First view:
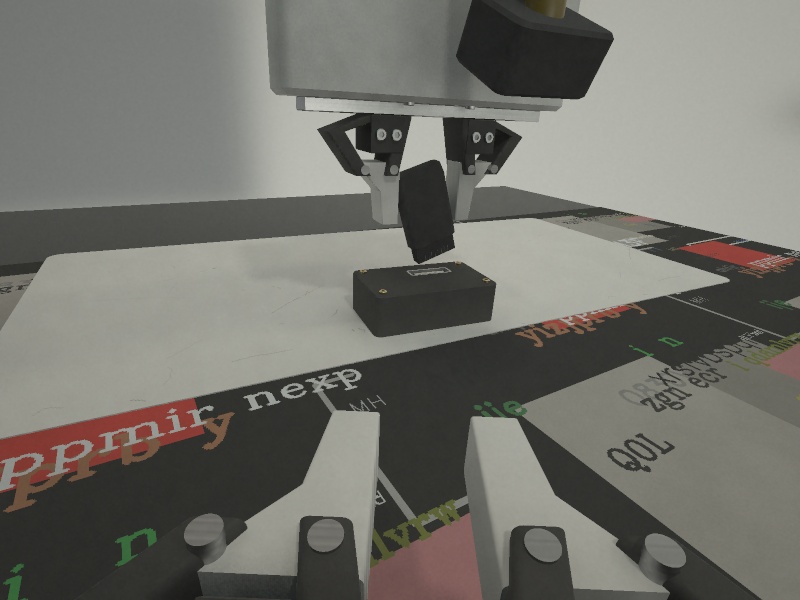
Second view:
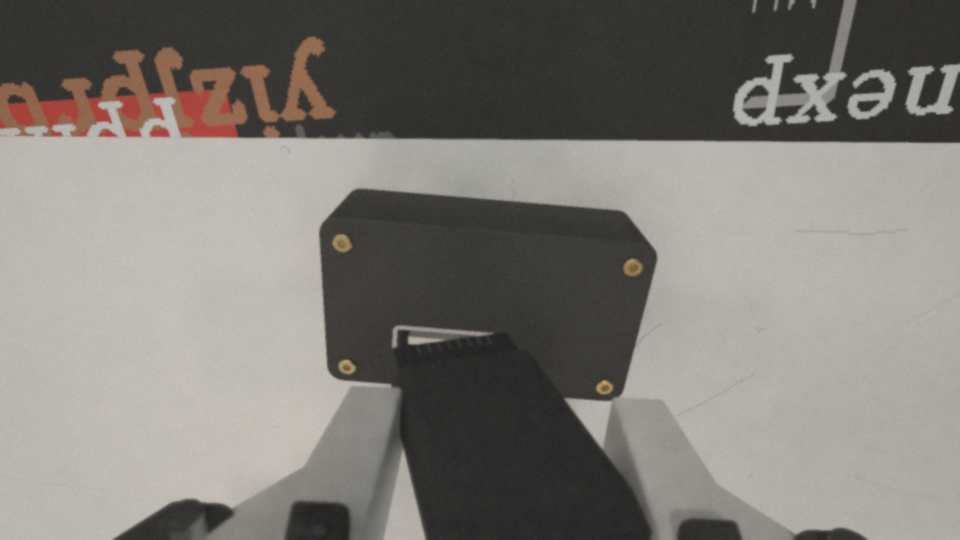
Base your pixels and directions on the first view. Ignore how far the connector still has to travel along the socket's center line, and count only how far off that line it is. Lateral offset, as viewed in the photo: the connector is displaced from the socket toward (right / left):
Right

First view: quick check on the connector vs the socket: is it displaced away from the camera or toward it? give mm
toward the camera, 7.0 mm

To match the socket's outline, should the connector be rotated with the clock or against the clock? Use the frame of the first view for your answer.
with

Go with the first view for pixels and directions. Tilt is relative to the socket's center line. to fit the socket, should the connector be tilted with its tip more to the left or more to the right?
left

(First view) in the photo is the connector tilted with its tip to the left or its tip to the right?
right

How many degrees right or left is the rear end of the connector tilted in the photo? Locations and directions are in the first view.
15° left.

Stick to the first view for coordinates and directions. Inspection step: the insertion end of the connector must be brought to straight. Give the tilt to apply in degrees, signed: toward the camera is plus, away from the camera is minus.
12°

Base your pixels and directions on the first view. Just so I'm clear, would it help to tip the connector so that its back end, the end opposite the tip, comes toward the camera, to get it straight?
No
